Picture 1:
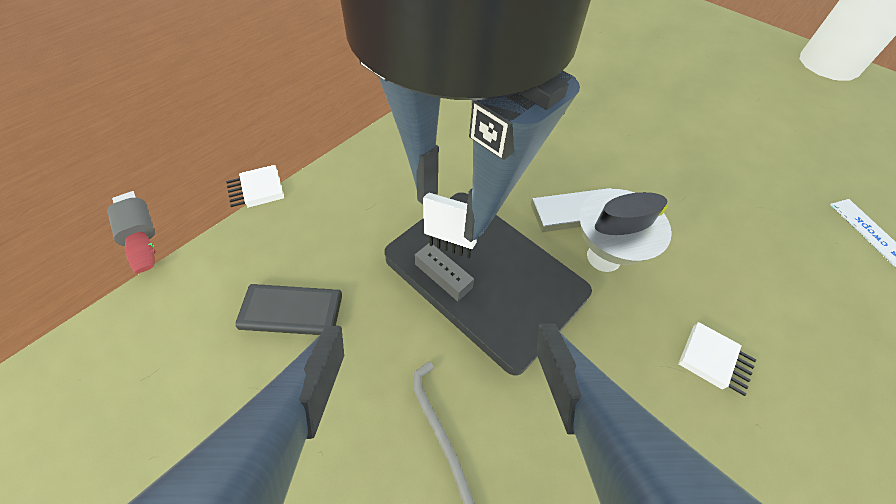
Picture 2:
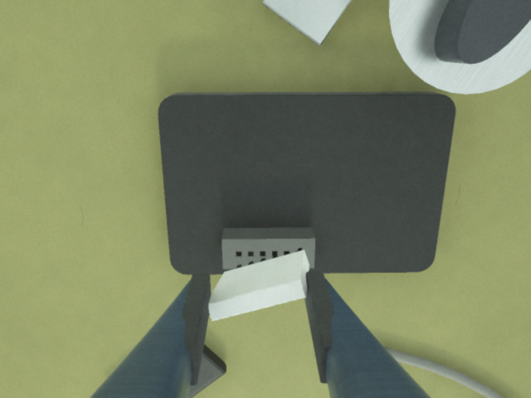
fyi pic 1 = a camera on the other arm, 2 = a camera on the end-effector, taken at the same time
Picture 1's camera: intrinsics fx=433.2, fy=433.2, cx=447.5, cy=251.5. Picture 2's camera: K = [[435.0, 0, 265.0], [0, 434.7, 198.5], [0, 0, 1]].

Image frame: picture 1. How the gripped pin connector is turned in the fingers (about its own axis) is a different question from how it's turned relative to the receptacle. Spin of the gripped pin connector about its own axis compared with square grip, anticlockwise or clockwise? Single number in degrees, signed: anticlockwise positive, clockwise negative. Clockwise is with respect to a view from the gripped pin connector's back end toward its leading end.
19
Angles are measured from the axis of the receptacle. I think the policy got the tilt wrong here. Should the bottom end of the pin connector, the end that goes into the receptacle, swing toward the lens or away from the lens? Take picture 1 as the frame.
away
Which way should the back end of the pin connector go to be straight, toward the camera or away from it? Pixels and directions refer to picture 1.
Toward the camera, by 11°.
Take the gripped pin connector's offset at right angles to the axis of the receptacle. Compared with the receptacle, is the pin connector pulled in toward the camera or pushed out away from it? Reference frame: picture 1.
Pushed out
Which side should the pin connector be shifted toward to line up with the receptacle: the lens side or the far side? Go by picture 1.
the lens side
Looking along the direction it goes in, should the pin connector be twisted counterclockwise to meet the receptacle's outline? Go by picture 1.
No.
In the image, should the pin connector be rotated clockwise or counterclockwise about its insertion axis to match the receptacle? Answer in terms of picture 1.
clockwise
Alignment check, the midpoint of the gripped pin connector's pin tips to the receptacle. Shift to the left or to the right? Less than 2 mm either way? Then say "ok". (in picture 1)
left
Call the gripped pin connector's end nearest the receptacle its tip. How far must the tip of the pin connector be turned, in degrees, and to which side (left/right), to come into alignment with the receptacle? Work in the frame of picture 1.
2 degrees, left
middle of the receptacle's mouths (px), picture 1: (443, 266)
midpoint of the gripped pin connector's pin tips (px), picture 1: (449, 251)
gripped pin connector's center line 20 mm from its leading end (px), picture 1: (450, 227)
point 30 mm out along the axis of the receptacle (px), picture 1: (445, 238)
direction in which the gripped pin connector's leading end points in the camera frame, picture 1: [-0.01, 0.71, 0.70]
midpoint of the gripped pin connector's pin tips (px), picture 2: (269, 258)
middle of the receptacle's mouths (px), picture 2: (268, 254)
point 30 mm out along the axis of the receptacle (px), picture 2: (270, 291)
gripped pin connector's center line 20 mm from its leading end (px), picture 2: (262, 278)
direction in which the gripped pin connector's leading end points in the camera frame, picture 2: [0.13, -0.22, 0.97]
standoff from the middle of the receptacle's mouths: 12.5 mm
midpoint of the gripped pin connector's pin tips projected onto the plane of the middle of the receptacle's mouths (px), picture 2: (268, 244)
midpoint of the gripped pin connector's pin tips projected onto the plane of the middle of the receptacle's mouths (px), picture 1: (448, 262)
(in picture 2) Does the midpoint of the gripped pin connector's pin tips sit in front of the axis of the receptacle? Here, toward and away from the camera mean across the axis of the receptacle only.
yes
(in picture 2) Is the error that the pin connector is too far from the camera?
No
